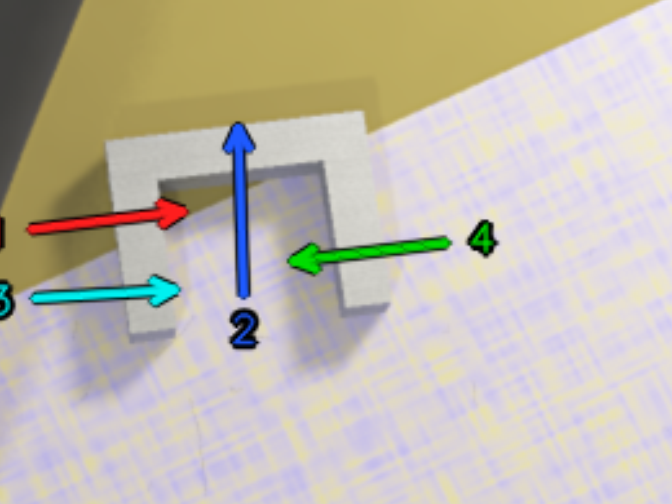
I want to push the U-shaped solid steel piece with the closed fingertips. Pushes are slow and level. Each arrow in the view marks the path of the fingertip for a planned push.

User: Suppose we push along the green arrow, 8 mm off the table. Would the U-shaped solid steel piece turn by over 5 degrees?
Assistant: Yes
